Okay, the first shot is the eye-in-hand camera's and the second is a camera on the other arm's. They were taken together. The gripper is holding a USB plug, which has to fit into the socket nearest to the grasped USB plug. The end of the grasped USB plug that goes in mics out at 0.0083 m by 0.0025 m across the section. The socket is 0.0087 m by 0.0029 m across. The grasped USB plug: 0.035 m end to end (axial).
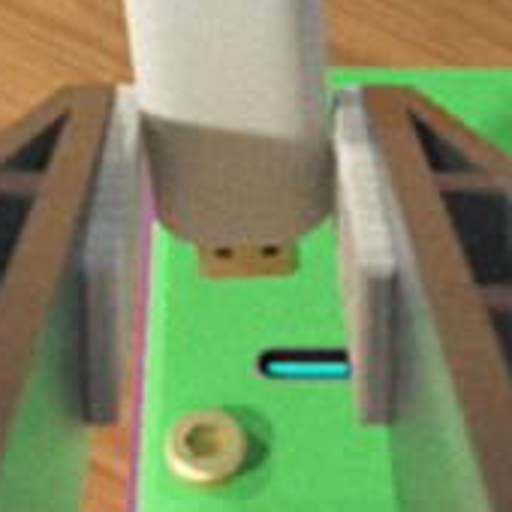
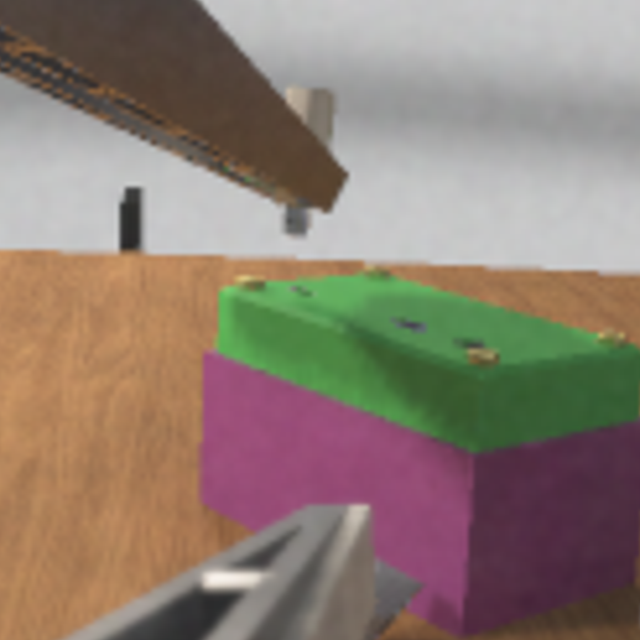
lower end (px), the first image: (249, 268)
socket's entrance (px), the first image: (307, 363)
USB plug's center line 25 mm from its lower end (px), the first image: (227, 33)
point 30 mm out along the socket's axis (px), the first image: (313, 133)
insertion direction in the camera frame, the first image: [0.01, 0.72, 0.69]
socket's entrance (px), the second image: (301, 291)
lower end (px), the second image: (294, 236)
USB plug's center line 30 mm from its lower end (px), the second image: (309, 110)
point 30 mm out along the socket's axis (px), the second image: (308, 165)
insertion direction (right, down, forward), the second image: [-0.10, 0.96, 0.25]
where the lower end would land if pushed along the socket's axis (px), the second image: (291, 287)
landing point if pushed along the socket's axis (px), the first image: (251, 355)

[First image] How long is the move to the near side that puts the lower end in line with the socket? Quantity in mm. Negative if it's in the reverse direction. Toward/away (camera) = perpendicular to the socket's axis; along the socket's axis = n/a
0.7

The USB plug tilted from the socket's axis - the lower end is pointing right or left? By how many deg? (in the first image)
right, 3°

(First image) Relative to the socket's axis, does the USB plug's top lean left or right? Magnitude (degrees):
left, 3°

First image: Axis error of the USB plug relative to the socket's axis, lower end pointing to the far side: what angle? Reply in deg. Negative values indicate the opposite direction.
-6

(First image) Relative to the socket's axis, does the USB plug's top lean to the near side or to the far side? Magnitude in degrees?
far side, 6°

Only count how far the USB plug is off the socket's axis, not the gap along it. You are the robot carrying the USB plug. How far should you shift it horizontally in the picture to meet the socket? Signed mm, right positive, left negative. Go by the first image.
+4.9 mm

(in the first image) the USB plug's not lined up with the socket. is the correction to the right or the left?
to the right

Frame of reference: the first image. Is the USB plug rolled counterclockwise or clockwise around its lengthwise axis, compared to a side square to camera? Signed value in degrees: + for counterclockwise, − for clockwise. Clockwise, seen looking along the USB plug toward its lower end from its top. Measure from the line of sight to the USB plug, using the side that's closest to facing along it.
-4

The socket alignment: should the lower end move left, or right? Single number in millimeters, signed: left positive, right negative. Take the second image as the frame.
-2.3

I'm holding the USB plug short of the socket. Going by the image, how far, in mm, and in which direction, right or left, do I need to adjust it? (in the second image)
2.3 mm, right
